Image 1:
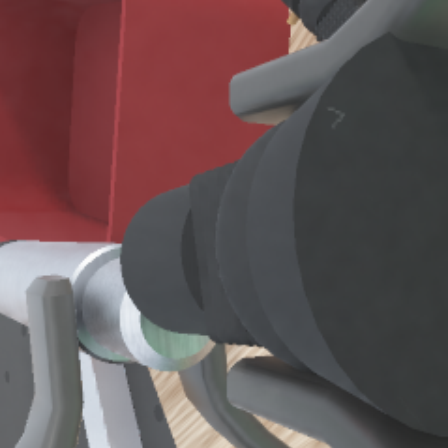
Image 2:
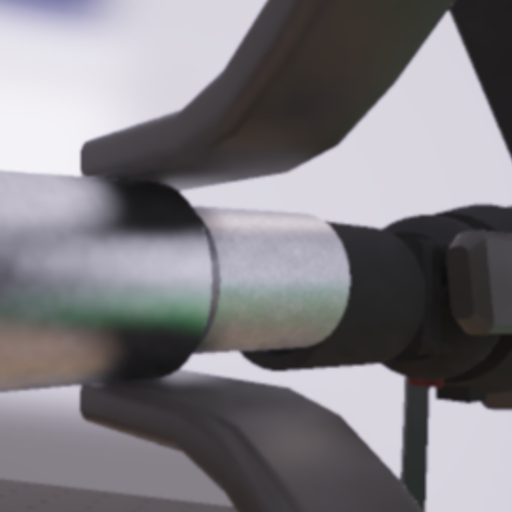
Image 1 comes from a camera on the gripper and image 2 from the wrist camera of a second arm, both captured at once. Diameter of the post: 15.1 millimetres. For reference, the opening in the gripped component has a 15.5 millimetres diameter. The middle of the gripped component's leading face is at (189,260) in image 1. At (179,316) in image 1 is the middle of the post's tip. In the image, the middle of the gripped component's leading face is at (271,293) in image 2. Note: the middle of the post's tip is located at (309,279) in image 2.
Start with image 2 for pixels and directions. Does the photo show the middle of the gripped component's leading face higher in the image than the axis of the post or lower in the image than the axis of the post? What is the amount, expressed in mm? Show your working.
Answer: Leading end at (271,293), post at (309,279)
Gap along the axis ≈ 0.9 mm
Pushed straight on, it lands at (266,293)
Its miss has a component of 13.2 px down in the image
Scale that way ≈ 8.46 px/mm
Offset = 13.2 / 8.46 = 1.6 mm
=> lower, 1.6 mm

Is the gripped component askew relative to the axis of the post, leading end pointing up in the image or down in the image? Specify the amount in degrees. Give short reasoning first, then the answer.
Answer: Leading end at (271,293)
30 mm back along its center line: (409,296)
If it were straight, that would be at (423,290)
The difference has a component of 5.7 px down in the image
At about 6.82 px/mm, that's 5.7 / 6.82 = 0.8 mm
Its back end leans asin(0.8 / 30) = 2° that way, so its leading end points up in the image
=> up, 2°

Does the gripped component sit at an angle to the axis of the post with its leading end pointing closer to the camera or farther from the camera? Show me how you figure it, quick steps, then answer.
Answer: Leading end at (271,293)
30 mm back along its center line: (409,296)
If it were straight, that would be at (423,290)
The difference has a component of 13.8 px farther from the camera
At about 5.83 px/mm, that's 13.8 / 5.83 = 2.4 mm
Its back end leans asin(2.4 / 30) = 5° that way, so its leading end points closer to the camera
=> closer

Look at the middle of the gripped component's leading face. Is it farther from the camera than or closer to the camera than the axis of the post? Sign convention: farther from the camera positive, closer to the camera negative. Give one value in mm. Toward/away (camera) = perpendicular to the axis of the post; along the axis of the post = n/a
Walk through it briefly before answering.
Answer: Image 2: leading end at (271,293), post at (309,279)
Image 1: leading end at (189,260), post at (179,316)
Let g be the gap along the axis, d the offset away from image 2's camera, and s the offset downward in image 2
s ≈ 1.6 mm
In image 2 it looks -4.6 mm out along the axis: 0.69 g - 0.72 d + 0.01 s = -4.6
In image 1 it looks -7.4 mm across the axis (down is positive): -0.94 d - 0.35 s = -7.4
Solving: g = 0.9 mm, d = 7.3 mm
=> 7.3
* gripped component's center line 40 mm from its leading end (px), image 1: (385,236)
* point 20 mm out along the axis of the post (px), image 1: (252,333)
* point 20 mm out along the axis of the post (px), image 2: (419,279)
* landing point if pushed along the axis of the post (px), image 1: (186,260)
